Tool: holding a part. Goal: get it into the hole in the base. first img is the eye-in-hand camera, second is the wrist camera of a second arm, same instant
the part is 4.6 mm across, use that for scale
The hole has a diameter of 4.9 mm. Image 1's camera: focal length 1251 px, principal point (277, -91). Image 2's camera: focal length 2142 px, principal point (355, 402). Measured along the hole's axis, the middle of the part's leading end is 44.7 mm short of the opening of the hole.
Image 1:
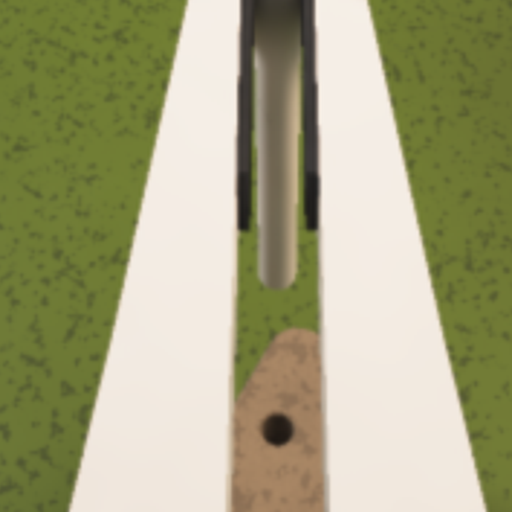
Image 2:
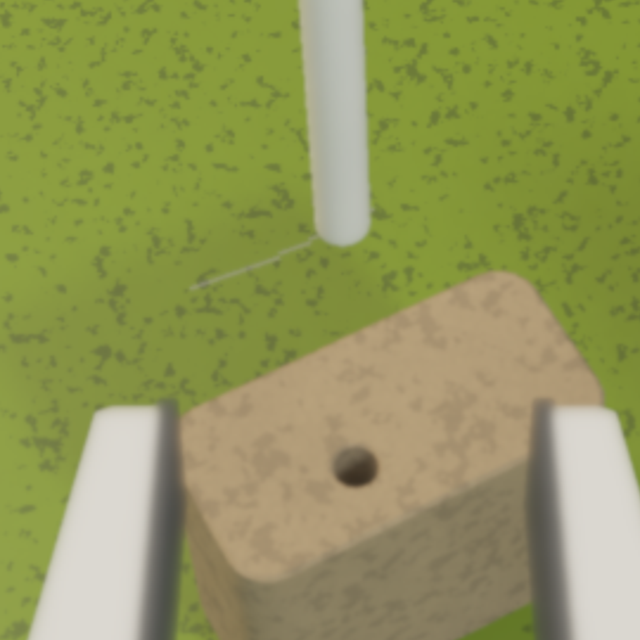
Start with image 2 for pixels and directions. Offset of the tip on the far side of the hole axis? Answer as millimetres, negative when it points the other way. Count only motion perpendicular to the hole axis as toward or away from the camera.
0.0
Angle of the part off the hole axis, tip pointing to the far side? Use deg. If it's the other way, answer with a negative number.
0
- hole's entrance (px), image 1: (277, 429)
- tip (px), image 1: (277, 273)
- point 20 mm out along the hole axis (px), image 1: (277, 366)
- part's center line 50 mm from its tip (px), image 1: (277, 6)
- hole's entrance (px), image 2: (355, 465)
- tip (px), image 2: (342, 222)
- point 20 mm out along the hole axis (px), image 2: (350, 368)
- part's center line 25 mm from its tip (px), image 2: (332, 36)
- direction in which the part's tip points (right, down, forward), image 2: [0.03, 0.50, 0.87]
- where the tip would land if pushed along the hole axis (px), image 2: (355, 465)
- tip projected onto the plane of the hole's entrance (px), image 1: (277, 429)
